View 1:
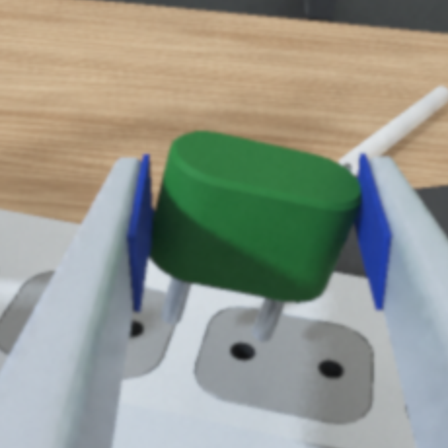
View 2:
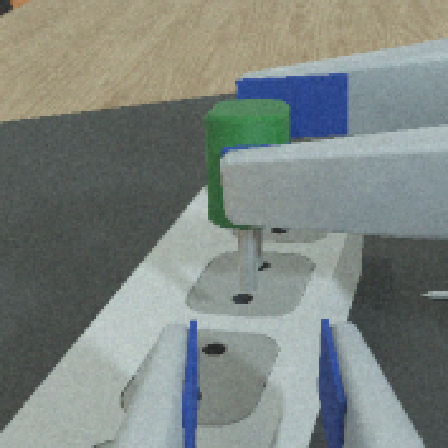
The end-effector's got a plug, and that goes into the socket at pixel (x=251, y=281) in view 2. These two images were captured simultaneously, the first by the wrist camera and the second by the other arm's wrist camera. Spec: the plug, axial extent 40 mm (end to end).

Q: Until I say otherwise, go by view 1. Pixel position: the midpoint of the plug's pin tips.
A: (216, 327)
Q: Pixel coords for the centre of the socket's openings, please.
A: (286, 360)
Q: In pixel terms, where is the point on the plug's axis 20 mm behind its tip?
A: (241, 251)
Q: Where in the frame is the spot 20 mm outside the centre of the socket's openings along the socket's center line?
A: (299, 286)
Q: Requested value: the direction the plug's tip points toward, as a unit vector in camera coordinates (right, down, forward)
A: [-0.25, 0.82, 0.52]
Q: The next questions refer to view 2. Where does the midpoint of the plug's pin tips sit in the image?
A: (251, 277)
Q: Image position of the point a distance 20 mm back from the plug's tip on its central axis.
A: (249, 195)
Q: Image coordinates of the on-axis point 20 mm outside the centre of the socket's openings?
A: (247, 210)
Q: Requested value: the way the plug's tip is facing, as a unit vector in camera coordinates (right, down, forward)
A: [0.02, 0.92, 0.39]
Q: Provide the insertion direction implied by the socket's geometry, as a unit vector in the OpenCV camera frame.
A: [0.06, 0.85, 0.52]
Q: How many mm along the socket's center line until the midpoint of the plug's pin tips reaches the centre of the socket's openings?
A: 9.1 mm
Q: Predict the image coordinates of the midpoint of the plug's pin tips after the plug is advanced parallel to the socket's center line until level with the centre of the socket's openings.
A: (253, 310)
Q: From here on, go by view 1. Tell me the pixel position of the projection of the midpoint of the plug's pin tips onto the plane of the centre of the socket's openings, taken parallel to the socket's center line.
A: (212, 359)
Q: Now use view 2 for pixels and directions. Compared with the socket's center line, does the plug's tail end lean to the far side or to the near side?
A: far side
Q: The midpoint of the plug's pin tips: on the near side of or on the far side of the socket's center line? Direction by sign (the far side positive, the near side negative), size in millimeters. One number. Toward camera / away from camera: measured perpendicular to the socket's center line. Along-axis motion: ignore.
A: -15.7
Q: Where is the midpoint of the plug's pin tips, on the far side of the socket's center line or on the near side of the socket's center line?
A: near side
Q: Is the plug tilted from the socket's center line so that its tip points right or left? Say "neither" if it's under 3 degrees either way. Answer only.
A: neither
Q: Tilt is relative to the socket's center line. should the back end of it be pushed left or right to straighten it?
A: left
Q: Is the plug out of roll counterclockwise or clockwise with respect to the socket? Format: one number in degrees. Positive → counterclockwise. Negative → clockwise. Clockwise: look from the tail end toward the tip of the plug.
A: 11
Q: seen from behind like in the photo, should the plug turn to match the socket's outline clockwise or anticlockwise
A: clockwise
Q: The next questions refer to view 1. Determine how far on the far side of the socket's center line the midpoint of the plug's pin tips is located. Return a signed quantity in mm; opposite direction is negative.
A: -3.3
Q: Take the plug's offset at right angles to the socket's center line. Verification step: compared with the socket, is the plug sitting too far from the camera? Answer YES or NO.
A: NO
